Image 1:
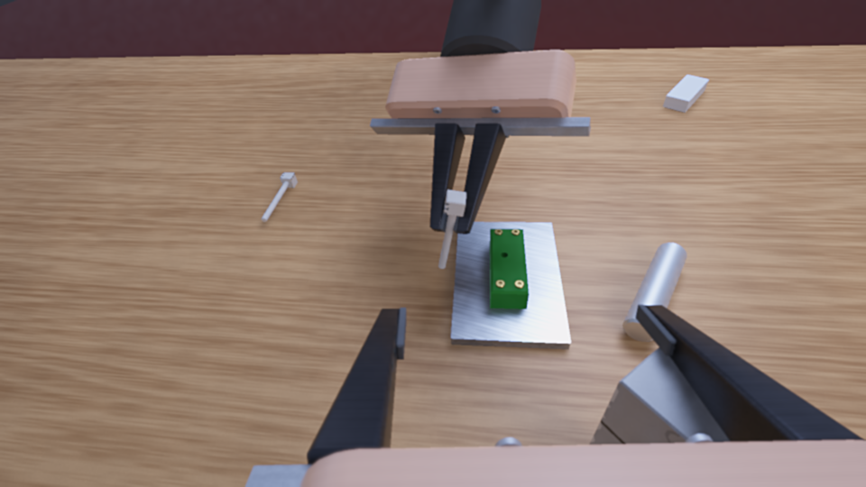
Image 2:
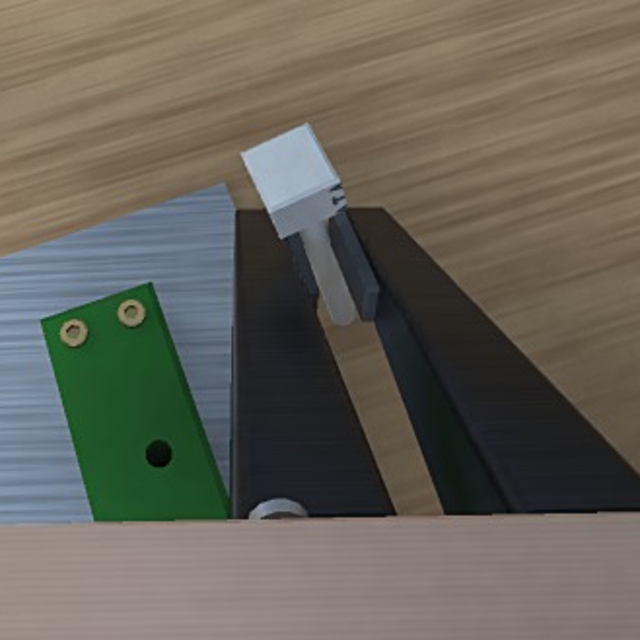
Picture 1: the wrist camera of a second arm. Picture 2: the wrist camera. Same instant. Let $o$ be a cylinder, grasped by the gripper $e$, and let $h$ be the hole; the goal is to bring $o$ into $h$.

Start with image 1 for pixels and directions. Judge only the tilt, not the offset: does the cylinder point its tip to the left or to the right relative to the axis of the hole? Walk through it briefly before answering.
Tip at [441, 266]
50 mm back along its center line: [454, 205]
If it were straight, that would be at [437, 201]
The difference has a component of 17.6 px to the right
At about 1.92 px/mm, that's 17.6 / 1.92 = 9.2 mm
Its back end leans asin(9.2 / 50) = 11° that way, so its tip points to the left
Answer: Left
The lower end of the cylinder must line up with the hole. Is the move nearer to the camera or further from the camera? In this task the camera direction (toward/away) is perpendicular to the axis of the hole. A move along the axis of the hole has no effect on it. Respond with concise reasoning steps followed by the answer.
Image 1: tip at [441, 266], hole at [504, 254]
Image 2: tip at [343, 315], hole at [158, 453]
Let g be the gap along the axis, d the offset away from image 1's camera, and s the offset to the right in image 1
s ≈ -37.8 mm
In image 1 it looks -10.0 mm out along the axis: 0.7 g + 0.71 d + 0.07 s = -10.0
In image 2 it looks 10.4 mm out along the axis: 0.26 g - 0.97 d = 10.4
Solving: g = 0.3 mm, d = -10.6 mm
Answer: Further
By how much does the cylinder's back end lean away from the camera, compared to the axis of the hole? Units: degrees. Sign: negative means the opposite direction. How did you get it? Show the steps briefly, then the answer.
Tip at [441, 266]
50 mm back along its center line: [454, 205]
If it were straight, that would be at [437, 201]
The difference has a component of 2.2 px nearer to the camera
At about 1.22 px/mm, that's 2.2 / 1.22 = 1.8 mm
Its back end leans asin(1.8 / 50) = 2° that way, so its tip points further from the camera
Answer: -2
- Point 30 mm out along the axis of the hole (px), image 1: [507, 217]
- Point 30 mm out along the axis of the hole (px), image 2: [139, 396]
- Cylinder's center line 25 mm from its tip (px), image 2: [322, 259]
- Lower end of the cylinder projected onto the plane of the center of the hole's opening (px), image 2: [342, 316]
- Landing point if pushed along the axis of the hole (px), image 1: [441, 267]
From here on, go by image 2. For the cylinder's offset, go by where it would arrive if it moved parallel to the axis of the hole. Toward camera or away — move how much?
23.3 mm toward the camera.
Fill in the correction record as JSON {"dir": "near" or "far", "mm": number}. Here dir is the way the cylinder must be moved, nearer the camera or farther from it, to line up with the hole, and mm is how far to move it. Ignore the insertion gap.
{"dir": "near", "mm": 23.3}
